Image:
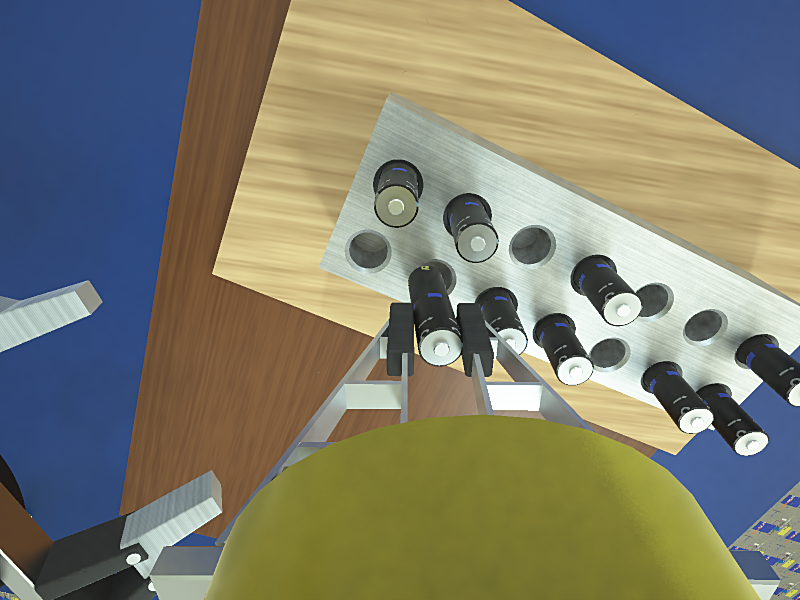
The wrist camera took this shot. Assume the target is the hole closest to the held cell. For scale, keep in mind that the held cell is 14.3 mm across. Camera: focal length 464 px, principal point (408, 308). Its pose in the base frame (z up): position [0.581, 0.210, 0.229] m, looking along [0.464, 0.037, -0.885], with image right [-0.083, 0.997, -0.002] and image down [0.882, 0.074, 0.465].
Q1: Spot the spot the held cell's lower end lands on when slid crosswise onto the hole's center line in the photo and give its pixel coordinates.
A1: (434, 283)

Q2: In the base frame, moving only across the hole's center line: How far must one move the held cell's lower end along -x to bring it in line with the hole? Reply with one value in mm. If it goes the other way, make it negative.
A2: -0.5

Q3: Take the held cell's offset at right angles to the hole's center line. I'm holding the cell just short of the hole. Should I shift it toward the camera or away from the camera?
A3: I should shift it away from the camera.

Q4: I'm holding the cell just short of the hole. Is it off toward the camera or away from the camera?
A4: It's off toward the camera.

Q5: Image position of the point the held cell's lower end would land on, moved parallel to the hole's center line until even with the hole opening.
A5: (425, 278)

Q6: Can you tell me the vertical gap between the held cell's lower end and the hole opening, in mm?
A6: 3.3 mm

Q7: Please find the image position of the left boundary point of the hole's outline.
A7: (415, 282)

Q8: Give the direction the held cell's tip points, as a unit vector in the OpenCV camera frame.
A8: [-0.07, -0.46, 0.89]

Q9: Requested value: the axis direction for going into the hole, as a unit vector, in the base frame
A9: [0.00, 0.00, -1.00]

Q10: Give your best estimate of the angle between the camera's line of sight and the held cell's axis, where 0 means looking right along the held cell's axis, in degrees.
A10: 25°

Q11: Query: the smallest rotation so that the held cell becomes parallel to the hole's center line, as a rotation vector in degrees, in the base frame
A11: [4, 1, 0]

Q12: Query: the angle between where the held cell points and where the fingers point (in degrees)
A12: 4°

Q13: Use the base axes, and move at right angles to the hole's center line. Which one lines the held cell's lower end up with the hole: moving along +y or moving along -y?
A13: +y

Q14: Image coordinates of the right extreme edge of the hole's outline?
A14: (452, 278)

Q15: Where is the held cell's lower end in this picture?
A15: (425, 281)

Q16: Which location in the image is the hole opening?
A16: (433, 280)
